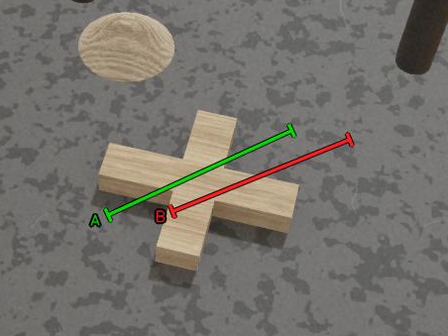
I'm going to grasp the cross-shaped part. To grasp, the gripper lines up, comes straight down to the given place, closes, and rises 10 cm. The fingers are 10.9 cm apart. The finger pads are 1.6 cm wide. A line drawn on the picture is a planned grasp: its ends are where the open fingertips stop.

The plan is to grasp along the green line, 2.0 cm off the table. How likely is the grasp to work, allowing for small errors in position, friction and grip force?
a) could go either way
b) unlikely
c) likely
b
